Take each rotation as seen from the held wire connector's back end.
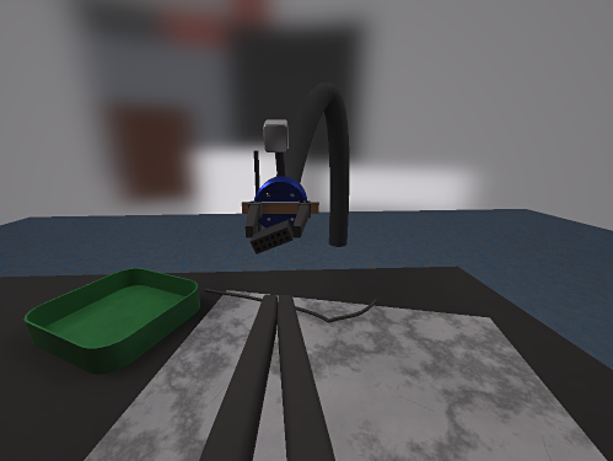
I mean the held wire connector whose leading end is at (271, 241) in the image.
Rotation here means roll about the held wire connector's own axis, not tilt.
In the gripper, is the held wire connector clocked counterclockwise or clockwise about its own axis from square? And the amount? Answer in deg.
Clockwise, 22.5°
